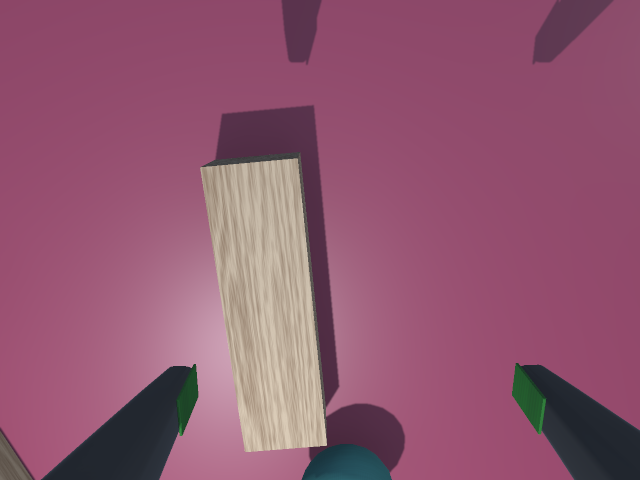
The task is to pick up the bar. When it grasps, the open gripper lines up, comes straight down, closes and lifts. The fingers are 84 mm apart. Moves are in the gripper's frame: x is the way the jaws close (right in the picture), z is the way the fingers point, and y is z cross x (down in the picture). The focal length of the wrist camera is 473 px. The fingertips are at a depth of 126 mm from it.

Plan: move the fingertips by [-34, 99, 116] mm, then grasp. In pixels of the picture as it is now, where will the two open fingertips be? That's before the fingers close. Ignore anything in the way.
[200, 422] and [351, 421]

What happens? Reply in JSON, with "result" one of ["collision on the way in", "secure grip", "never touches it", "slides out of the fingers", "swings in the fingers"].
{"result": "secure grip"}
